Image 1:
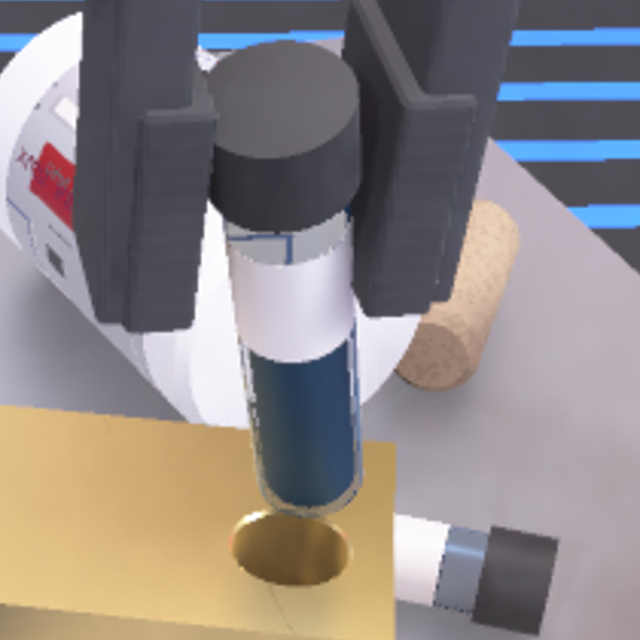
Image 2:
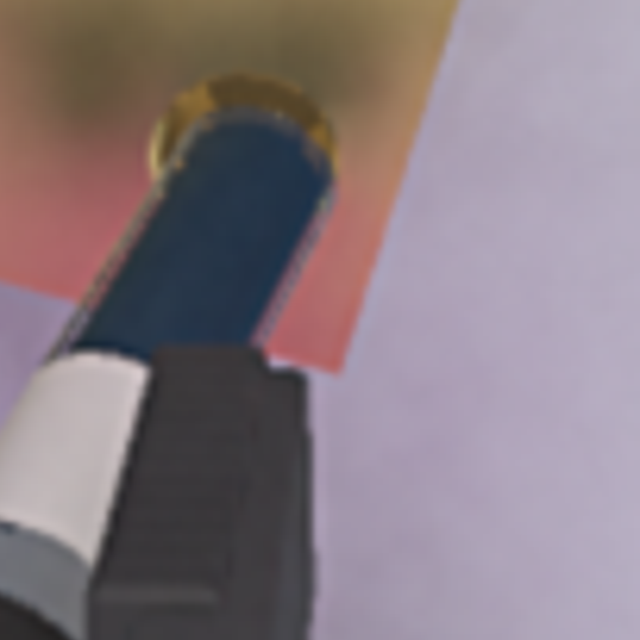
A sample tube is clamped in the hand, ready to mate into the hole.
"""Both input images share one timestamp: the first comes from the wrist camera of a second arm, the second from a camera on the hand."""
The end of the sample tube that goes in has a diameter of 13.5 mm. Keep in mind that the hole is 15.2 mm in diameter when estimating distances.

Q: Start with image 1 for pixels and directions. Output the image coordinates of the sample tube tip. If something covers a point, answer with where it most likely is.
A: [310, 478]
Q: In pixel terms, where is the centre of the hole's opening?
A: [290, 546]
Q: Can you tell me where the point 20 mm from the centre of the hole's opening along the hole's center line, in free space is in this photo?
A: [306, 419]
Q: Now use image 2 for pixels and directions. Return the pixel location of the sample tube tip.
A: [260, 168]
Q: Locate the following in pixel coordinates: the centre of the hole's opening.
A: [245, 160]
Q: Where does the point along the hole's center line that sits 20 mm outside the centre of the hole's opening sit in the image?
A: [217, 244]
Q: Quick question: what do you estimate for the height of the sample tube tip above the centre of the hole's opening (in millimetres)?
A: 9.0
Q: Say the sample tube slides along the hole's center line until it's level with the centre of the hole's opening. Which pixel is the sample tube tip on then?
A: [271, 133]
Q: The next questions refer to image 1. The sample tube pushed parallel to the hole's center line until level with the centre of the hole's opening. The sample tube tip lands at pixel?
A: [302, 533]
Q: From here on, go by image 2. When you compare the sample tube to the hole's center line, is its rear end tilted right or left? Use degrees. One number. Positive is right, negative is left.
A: -7.5
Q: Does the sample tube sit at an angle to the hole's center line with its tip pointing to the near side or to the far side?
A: Near side
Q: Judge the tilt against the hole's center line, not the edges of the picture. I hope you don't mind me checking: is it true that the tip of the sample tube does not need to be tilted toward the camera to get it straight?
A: Yes
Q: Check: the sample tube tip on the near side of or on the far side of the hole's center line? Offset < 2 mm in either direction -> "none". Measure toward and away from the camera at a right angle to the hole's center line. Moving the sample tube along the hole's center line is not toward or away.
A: Near side
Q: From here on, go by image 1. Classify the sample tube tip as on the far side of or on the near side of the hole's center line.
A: Far side
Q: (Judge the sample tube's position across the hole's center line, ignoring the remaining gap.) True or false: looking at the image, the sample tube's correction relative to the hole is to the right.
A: False
